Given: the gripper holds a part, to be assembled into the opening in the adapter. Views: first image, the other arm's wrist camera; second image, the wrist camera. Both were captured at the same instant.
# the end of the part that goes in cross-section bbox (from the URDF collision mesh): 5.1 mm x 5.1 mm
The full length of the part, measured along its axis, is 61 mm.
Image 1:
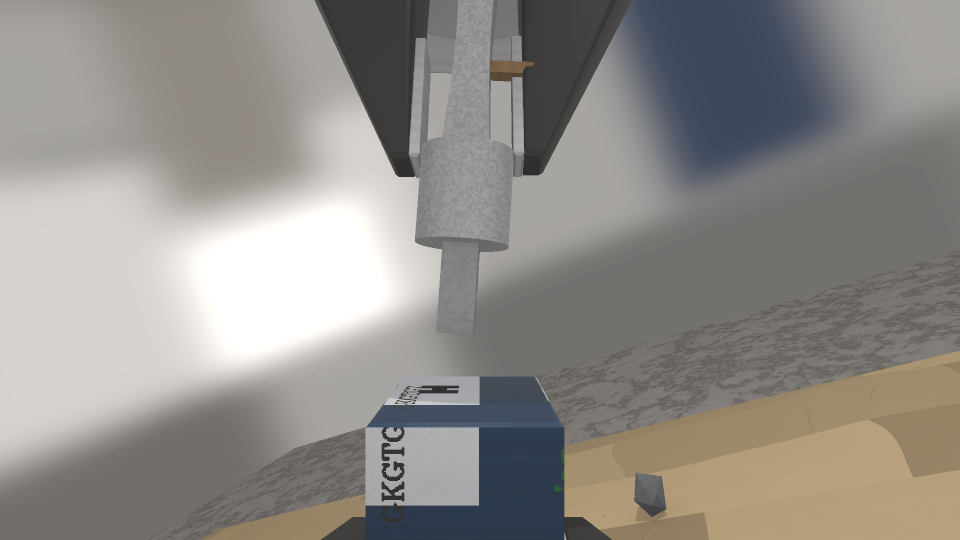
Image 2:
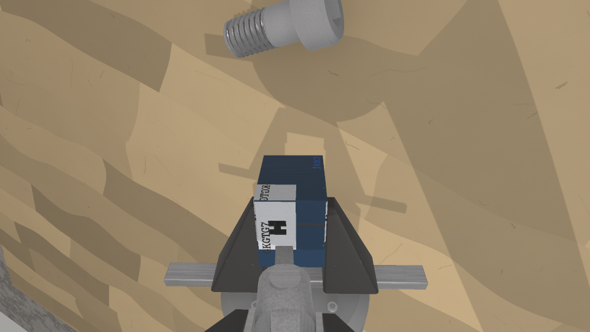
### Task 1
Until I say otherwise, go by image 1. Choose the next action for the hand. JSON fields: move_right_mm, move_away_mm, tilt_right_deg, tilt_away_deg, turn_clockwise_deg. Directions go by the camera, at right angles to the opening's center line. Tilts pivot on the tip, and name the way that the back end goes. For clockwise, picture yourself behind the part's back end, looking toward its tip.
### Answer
{"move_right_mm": -2.4, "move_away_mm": 2.3, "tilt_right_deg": -4, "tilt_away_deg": -5, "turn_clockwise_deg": -2}
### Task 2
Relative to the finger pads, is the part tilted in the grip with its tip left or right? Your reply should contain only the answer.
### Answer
left
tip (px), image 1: (455, 333)
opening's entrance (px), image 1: (439, 389)
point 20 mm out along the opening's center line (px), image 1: (439, 254)
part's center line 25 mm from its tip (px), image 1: (467, 163)
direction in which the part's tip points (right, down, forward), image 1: [-0.06, 0.99, -0.10]
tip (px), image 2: (284, 252)
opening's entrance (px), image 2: (277, 227)
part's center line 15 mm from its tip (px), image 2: (284, 290)
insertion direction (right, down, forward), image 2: [0.02, -0.49, 0.87]
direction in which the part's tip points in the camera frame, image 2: [-0.04, -0.41, 0.91]
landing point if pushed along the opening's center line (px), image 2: (285, 233)
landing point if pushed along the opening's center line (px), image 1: (455, 392)
